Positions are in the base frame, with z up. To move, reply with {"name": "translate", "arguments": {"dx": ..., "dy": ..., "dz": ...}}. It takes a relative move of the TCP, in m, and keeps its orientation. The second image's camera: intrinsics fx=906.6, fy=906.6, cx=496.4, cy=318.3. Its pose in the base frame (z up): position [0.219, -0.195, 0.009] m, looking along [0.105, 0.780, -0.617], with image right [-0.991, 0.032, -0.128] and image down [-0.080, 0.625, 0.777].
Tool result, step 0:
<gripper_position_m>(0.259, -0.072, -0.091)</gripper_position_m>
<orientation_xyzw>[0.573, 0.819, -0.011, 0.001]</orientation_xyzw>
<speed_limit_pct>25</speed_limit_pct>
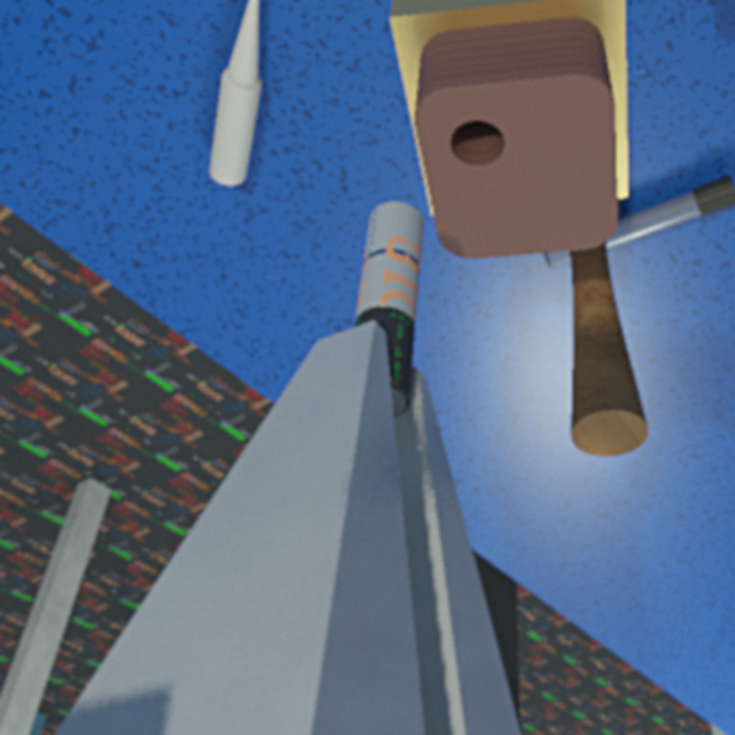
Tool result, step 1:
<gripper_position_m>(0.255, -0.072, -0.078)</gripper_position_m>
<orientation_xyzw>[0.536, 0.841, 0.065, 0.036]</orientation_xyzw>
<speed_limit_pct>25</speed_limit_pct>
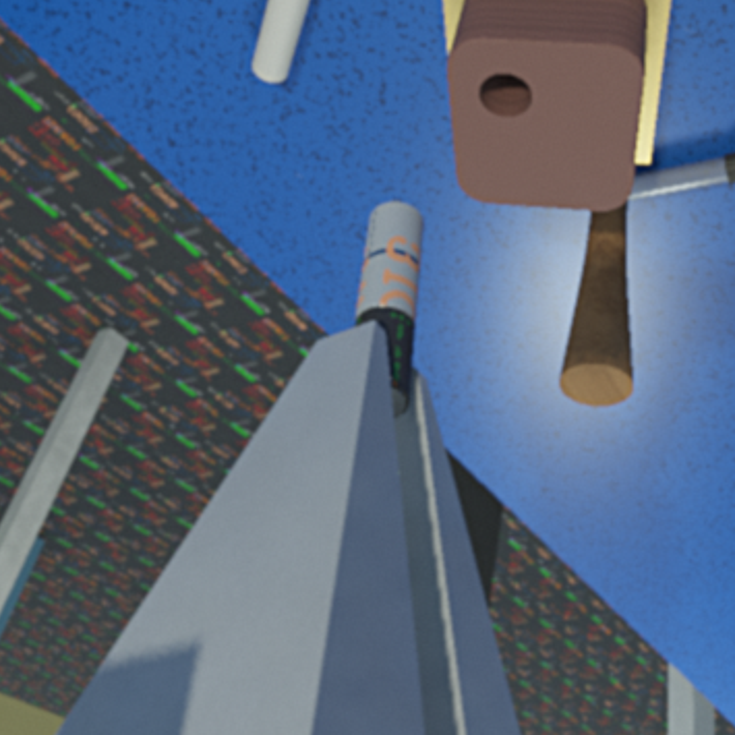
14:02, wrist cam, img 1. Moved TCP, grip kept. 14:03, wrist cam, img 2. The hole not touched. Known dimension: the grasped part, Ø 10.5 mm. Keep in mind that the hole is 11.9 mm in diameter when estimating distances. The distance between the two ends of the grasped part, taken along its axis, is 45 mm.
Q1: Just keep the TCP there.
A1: {"name": "translate", "arguments": {"dx": 0.000, "dy": 0.000, "dz": 0.000}}
